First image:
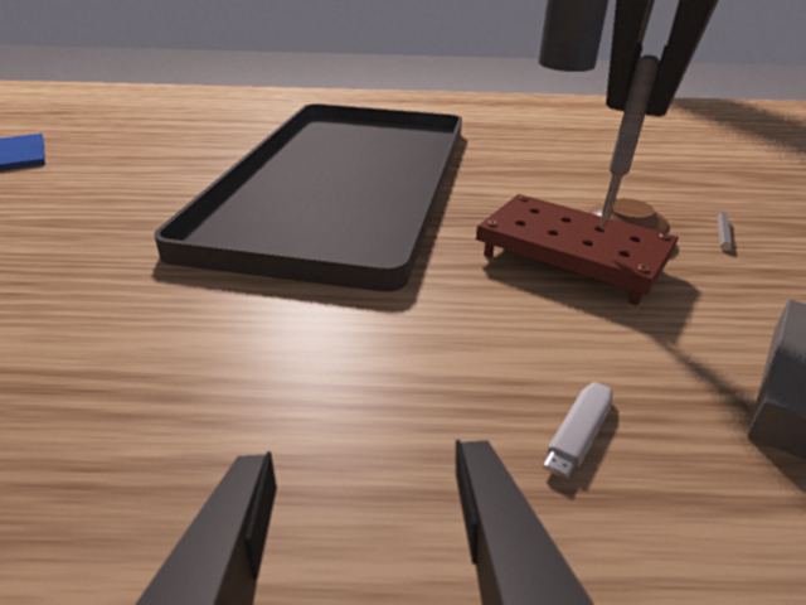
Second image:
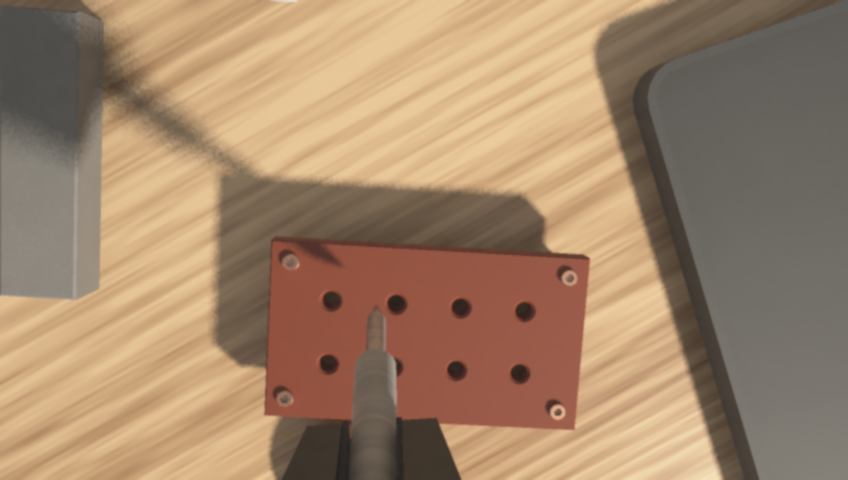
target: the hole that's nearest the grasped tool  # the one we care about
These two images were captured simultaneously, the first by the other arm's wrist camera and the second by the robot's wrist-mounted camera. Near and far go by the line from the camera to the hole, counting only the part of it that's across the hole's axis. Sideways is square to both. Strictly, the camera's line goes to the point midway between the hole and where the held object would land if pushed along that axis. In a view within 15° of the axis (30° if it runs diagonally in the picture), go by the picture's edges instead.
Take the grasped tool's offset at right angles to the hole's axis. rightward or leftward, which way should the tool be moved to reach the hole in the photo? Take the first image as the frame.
leftward
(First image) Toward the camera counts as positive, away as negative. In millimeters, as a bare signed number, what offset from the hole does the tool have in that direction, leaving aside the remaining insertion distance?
2.3
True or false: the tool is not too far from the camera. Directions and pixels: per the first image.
True
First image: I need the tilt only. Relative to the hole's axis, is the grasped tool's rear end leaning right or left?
Right
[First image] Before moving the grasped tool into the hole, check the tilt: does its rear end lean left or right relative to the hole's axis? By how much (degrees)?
2° right
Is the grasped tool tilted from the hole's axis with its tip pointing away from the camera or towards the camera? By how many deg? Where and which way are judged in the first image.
18° towards
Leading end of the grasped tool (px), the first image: (602, 229)
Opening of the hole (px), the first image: (588, 243)
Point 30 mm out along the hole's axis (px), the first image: (601, 183)
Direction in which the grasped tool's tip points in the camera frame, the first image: [-0.17, 0.93, 0.31]
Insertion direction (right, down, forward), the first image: [-0.02, 0.82, 0.57]
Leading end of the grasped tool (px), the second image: (376, 306)
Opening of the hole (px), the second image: (395, 304)
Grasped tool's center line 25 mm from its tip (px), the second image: (375, 362)
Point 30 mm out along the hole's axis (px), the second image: (396, 331)
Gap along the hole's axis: 9.3 mm
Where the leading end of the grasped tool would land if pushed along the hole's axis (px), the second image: (377, 298)
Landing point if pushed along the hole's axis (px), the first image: (598, 247)
